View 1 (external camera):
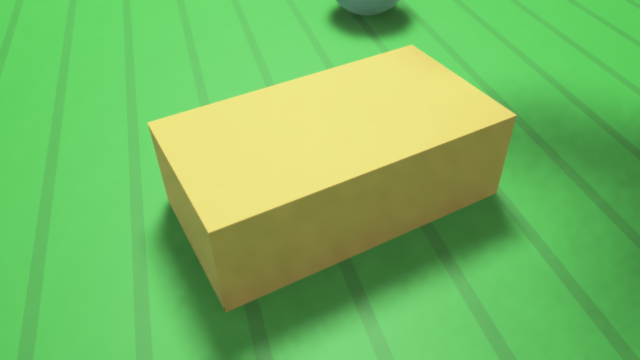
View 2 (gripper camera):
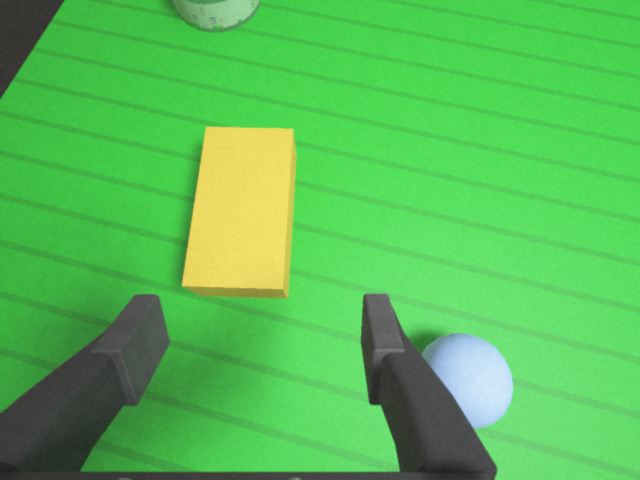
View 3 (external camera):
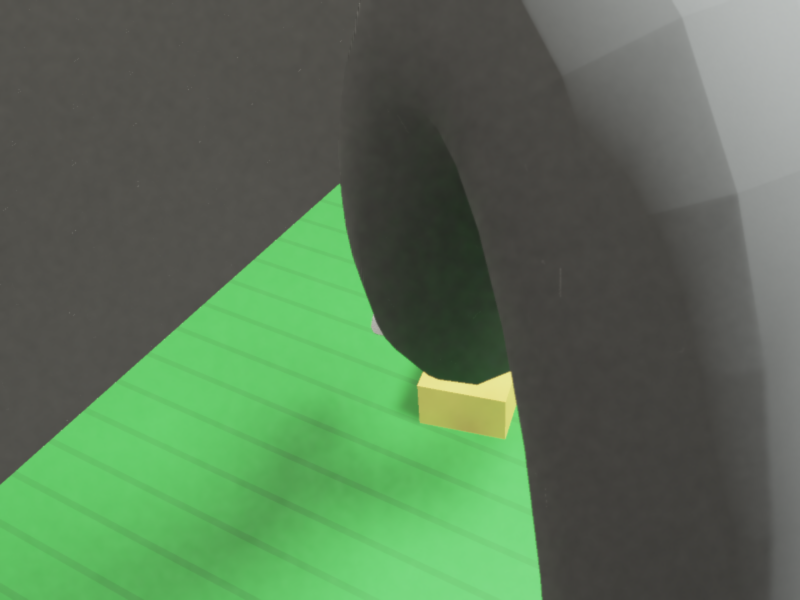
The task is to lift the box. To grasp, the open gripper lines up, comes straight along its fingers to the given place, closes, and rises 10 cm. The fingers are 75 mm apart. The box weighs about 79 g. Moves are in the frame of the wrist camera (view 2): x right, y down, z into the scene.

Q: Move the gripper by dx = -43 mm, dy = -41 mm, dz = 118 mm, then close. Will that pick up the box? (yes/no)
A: no
